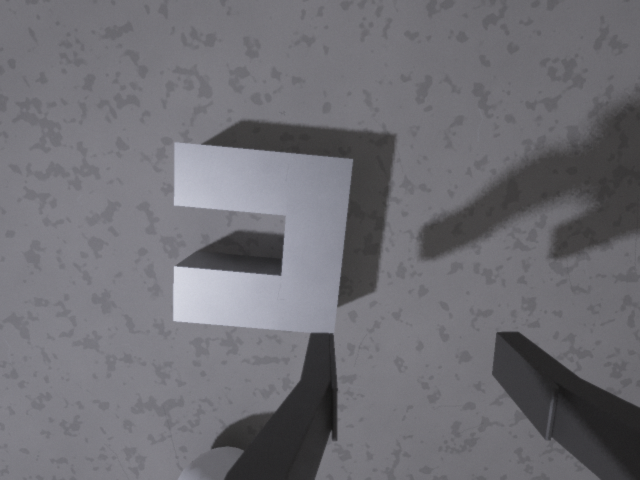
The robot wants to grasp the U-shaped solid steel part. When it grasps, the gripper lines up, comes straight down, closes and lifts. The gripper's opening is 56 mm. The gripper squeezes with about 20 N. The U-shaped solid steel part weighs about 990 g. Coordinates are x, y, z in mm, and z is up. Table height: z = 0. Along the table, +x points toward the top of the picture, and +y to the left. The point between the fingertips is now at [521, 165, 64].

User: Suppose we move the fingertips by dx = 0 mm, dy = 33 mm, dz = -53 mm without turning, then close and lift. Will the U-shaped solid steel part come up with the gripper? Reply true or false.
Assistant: false

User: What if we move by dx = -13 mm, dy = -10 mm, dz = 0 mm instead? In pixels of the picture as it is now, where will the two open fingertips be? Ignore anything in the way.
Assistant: [360, 387] and [516, 386]

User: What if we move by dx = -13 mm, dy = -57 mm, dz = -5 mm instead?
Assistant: [487, 380] and [638, 379]

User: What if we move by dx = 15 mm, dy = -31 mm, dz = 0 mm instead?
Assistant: [425, 314] and [589, 313]

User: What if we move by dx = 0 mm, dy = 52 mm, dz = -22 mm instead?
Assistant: [205, 325] and [341, 325]
